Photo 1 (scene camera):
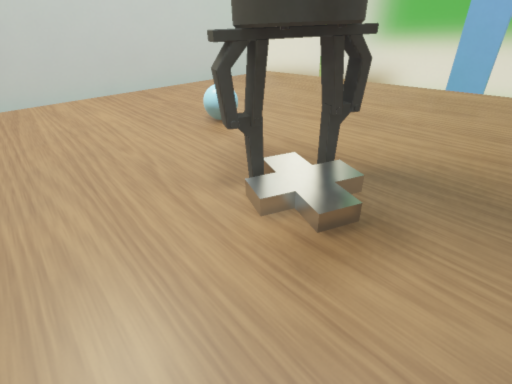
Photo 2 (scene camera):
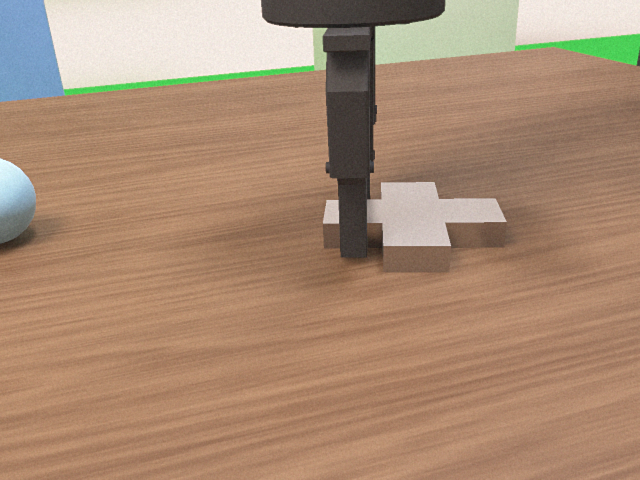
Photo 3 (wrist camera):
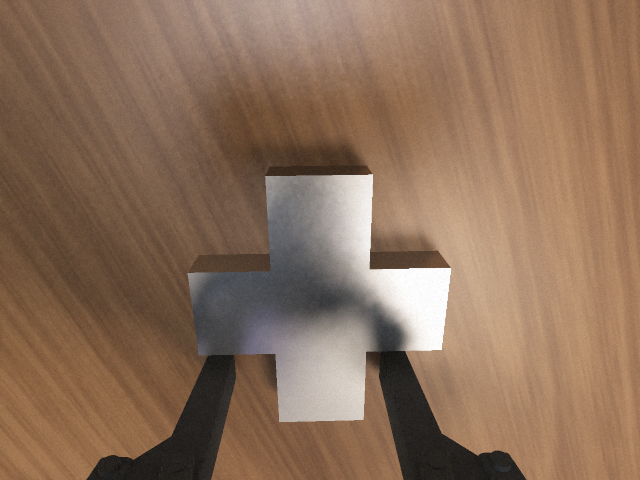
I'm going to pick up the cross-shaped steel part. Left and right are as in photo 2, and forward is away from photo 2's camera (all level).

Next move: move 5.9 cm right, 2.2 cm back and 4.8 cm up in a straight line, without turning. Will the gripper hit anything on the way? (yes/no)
yes
